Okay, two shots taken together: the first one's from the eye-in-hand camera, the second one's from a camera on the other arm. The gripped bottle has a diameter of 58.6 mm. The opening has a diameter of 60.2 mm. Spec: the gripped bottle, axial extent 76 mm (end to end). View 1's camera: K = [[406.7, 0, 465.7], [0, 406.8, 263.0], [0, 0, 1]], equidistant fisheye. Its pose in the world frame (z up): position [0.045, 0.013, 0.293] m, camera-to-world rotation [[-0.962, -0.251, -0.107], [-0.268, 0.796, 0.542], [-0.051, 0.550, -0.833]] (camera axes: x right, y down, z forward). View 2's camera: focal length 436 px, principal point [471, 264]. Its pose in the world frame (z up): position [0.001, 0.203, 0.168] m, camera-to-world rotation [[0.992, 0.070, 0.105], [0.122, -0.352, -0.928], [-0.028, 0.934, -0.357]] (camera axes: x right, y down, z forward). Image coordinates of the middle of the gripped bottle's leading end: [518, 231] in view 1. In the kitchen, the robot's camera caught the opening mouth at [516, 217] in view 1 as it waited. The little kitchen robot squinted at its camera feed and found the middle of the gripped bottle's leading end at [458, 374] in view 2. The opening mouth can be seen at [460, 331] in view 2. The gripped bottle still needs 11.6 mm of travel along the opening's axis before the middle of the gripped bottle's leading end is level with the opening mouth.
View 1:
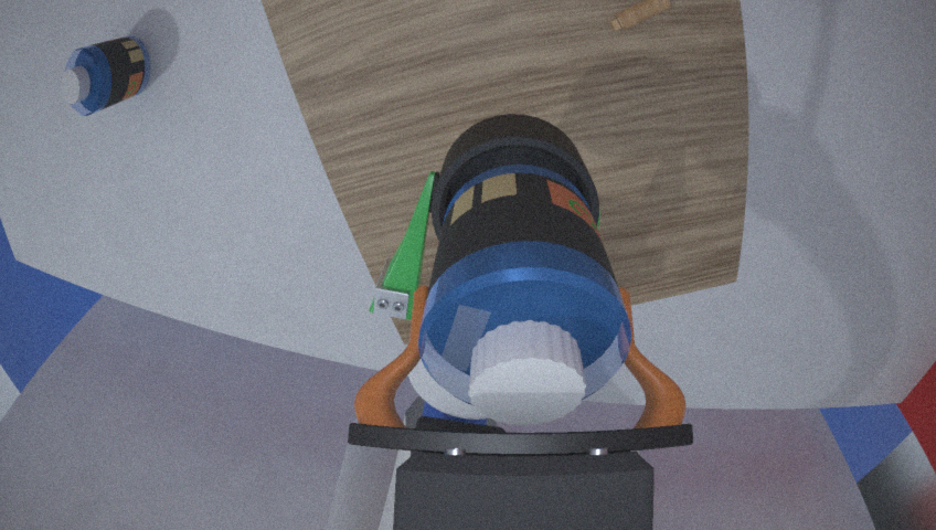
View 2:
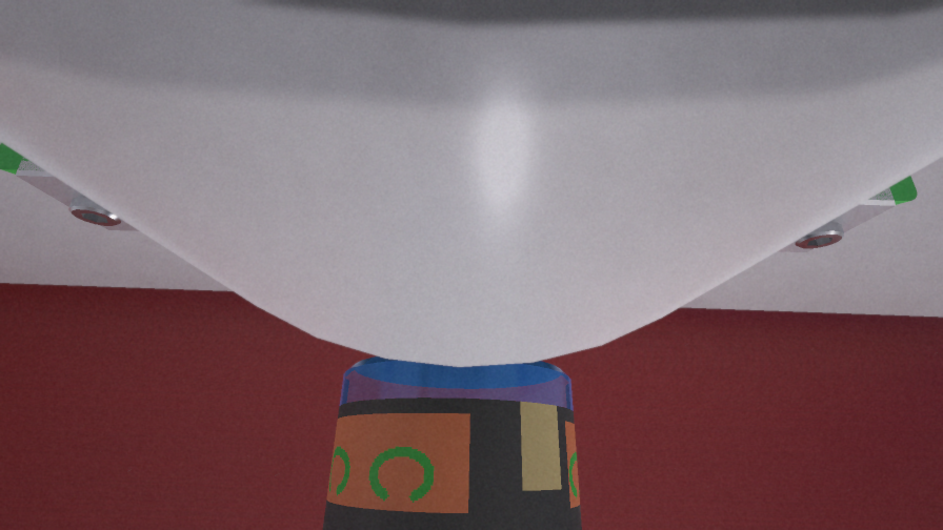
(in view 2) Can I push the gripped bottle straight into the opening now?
Yes. It's lined up and straight, so push it straight in.
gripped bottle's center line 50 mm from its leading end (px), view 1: [524, 321]
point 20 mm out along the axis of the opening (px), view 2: [458, 406]
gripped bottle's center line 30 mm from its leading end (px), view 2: [454, 501]
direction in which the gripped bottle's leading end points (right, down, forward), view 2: [0.02, -0.91, 0.40]
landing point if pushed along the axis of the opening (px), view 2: [459, 331]
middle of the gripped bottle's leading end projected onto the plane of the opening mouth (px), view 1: [517, 217]
